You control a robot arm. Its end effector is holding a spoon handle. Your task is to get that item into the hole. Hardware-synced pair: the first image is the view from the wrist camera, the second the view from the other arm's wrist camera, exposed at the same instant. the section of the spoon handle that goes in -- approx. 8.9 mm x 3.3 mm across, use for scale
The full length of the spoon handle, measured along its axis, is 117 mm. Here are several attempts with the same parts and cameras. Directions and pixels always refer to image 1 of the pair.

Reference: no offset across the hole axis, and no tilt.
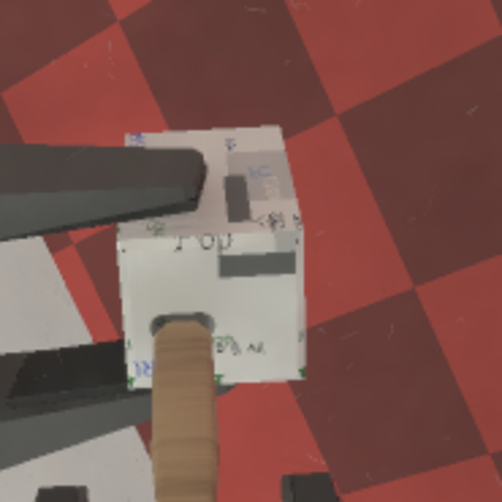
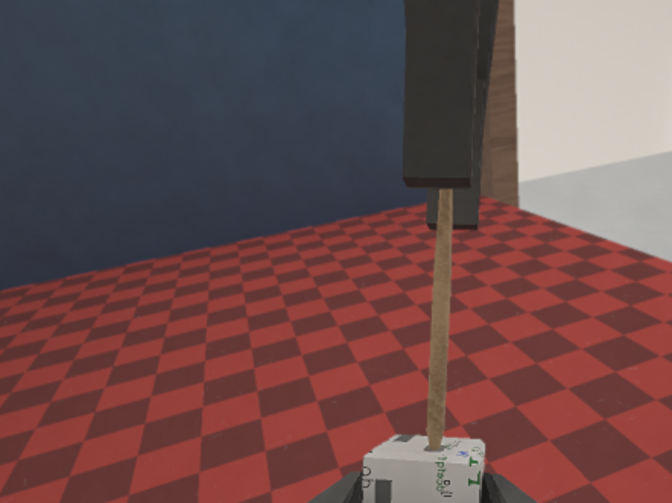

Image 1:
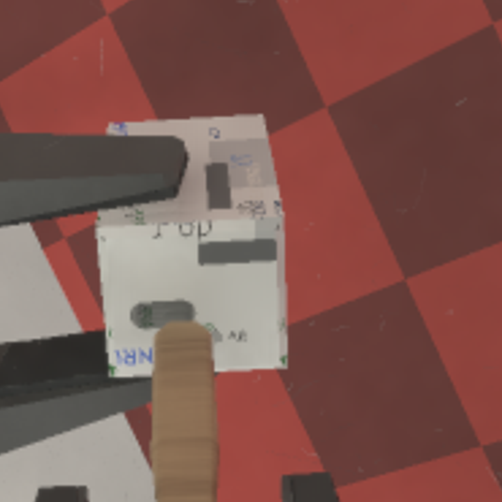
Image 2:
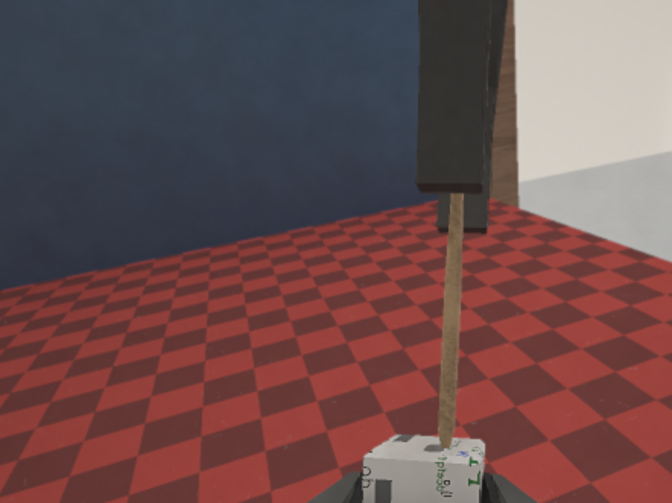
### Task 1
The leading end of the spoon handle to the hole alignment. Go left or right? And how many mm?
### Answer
Left, 3 mm

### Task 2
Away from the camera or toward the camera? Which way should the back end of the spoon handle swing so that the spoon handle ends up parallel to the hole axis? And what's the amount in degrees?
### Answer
0 degrees
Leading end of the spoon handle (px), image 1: (182, 327)
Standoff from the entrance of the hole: 0 mm
